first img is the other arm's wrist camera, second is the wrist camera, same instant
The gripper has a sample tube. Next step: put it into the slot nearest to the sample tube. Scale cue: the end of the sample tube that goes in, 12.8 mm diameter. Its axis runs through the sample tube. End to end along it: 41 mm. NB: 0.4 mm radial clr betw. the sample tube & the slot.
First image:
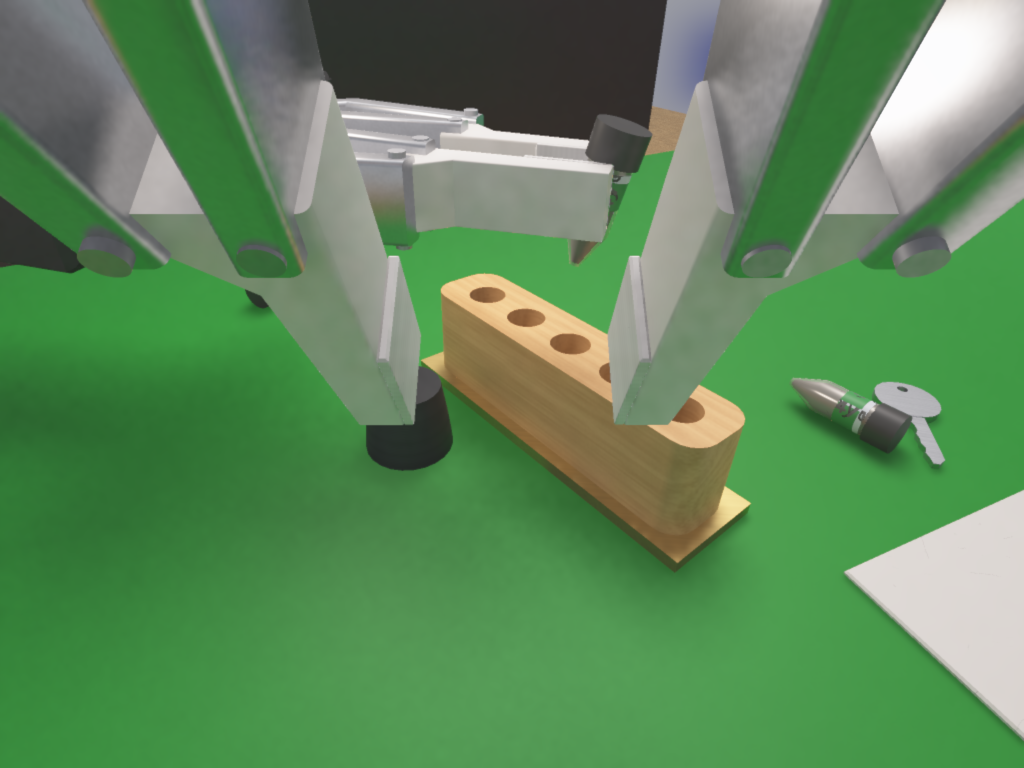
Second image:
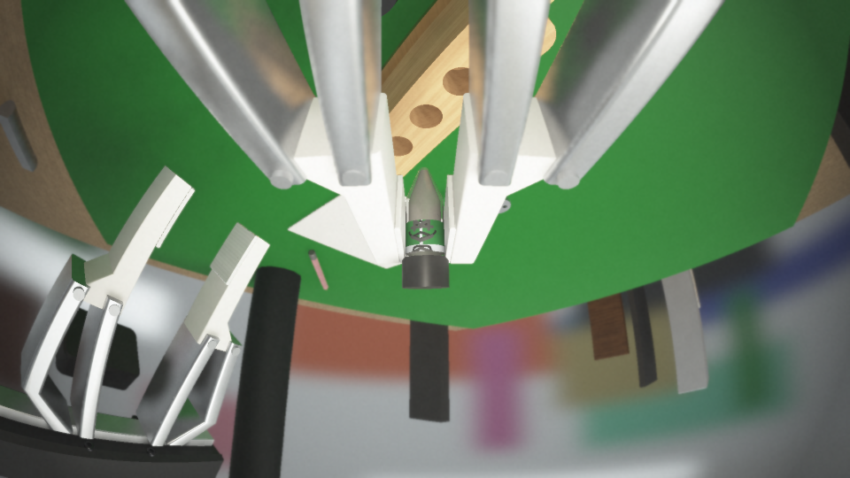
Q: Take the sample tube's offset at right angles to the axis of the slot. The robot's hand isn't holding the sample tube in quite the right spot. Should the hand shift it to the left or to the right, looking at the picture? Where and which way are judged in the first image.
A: It should shift it to the right.
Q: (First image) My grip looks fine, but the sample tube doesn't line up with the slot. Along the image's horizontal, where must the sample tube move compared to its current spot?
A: To the right of it.
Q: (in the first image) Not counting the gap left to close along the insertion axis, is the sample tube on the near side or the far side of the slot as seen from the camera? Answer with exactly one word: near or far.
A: near
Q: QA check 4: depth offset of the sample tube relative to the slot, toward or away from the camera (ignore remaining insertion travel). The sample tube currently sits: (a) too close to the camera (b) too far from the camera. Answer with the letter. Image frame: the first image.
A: a
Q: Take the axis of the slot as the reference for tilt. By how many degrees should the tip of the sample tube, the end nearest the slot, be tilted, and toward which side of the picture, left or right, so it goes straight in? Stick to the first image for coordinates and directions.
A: 14° to the right
